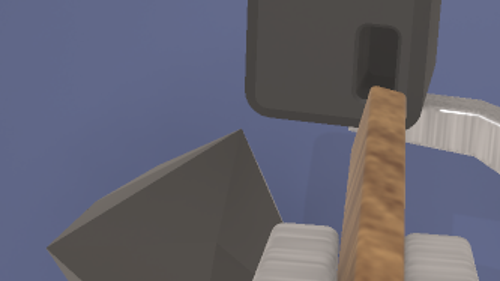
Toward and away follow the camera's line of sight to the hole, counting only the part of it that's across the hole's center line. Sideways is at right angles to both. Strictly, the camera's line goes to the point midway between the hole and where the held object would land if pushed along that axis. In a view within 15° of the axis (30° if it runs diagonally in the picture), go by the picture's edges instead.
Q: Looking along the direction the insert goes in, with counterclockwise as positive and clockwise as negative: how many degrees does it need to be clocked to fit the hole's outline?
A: 12.7°
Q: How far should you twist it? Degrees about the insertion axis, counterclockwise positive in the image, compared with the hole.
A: +12.7
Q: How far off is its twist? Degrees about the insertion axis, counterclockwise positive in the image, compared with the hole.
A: -12.7
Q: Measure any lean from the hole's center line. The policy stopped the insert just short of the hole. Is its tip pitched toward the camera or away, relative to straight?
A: Its tip is pitched toward the camera.
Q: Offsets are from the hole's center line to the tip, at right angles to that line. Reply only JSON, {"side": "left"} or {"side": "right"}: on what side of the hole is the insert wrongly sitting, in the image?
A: {"side": "right"}
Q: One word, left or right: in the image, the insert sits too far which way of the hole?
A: right
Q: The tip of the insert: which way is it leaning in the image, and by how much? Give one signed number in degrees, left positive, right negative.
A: 8.5°
